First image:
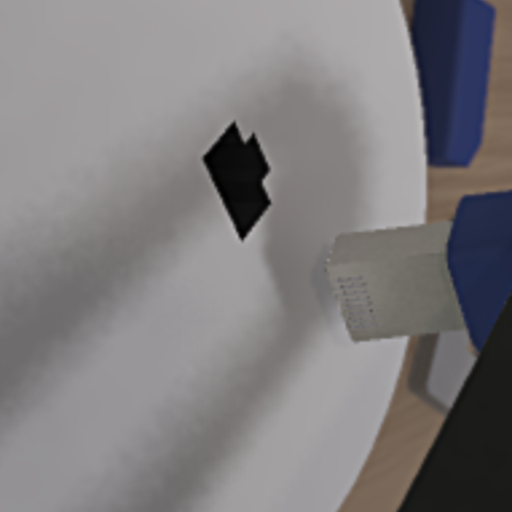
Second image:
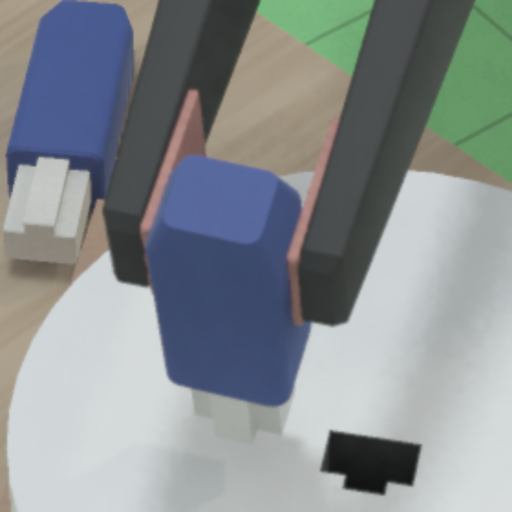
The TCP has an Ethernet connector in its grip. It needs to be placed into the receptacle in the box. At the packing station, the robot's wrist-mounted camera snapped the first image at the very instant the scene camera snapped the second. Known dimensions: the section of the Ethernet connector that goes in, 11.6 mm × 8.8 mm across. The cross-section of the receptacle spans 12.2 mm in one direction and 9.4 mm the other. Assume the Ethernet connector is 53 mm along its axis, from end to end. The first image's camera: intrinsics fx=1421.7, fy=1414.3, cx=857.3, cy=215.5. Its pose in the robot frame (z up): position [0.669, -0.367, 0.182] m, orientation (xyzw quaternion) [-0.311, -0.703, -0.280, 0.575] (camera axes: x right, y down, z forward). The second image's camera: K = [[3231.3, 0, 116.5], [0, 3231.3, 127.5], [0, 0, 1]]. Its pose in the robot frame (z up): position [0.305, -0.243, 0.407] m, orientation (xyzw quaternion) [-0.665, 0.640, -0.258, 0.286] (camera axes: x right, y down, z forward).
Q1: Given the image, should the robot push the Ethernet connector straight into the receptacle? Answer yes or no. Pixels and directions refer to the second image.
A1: No. Tilt the Ethernet connector's tail end 3° right and 14° farther from the camera, pivoting on its tip. Turn it 5° counterclockwise, as seen from its tail end. Move the Ethernet connector 16.4 mm right and 2.3 mm closer to the camera. Then push it straight in.
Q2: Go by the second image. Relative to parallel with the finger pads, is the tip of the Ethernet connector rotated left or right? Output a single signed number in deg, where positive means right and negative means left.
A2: -1
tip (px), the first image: (343, 288)
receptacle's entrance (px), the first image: (238, 181)
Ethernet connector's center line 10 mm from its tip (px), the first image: (426, 279)
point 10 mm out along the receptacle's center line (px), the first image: (317, 184)
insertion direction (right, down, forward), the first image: [-0.98, -0.04, 0.18]
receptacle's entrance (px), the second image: (371, 458)
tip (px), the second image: (245, 403)
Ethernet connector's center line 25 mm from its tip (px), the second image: (234, 313)
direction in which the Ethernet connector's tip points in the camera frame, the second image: [0.09, 0.51, 0.85]
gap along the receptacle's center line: 7.3 mm
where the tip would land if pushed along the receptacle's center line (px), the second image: (245, 440)
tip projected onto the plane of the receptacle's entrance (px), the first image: (288, 286)
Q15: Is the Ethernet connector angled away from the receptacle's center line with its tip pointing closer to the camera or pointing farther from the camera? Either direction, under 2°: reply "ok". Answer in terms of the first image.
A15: closer
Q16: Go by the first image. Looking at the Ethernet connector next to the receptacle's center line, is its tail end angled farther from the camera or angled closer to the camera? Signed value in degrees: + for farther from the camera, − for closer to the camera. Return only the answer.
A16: 12
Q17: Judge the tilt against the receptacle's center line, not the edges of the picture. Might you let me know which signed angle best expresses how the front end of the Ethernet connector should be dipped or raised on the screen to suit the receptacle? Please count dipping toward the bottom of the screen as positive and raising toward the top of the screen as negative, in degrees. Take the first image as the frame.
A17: -9°
